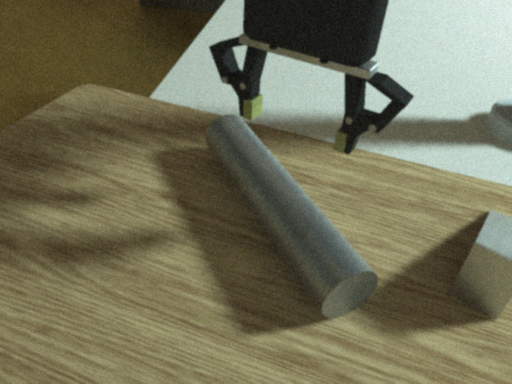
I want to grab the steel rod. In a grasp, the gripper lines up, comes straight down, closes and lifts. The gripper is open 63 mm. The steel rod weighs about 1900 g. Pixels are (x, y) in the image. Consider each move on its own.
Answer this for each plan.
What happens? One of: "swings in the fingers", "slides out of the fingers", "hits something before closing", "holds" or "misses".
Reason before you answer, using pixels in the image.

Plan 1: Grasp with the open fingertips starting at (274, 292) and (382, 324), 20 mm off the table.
Way in: clear.
The fingers overlap it by 15 mm from their tips.
They meet a corner or a slope.
That's too steep for friction to hold.
Answer: slides out of the fingers

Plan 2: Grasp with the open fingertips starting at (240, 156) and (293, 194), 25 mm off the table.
Way in: a finger hits the steel rod at (245, 138).
Answer: hits something before closing
